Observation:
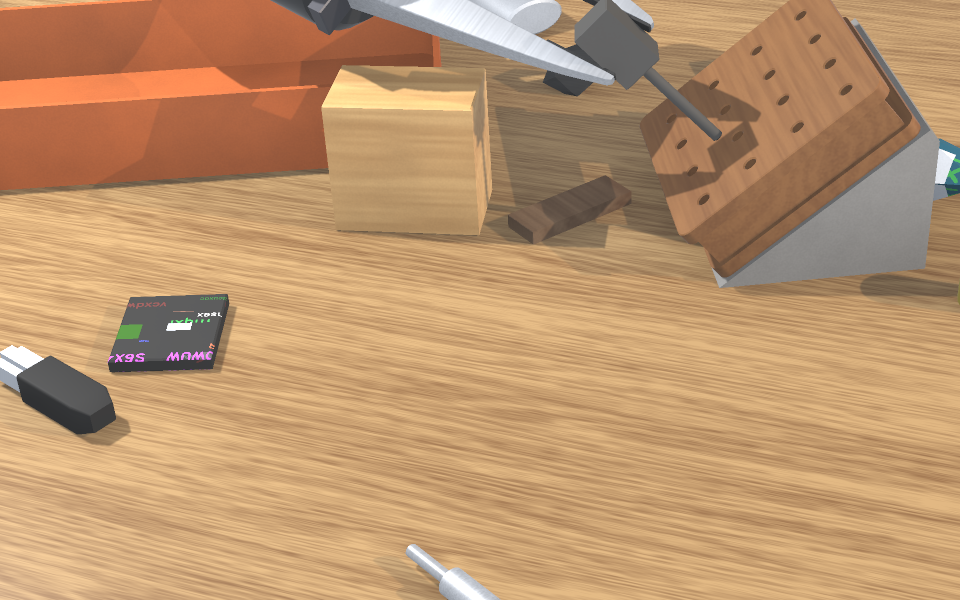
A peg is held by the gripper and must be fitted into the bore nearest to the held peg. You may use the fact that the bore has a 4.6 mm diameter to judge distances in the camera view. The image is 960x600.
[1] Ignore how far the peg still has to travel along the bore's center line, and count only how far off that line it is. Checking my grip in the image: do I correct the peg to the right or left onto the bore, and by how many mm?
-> Right, 5.0 mm
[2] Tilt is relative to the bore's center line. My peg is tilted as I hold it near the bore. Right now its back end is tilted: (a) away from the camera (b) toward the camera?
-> a
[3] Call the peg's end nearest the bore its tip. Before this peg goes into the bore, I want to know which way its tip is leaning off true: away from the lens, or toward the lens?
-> Toward the lens
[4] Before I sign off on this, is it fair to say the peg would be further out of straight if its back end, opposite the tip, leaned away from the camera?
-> Yes
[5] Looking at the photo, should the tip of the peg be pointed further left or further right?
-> It should be pointed further left.
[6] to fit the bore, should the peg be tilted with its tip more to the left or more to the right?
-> left
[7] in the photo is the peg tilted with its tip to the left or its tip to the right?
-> right
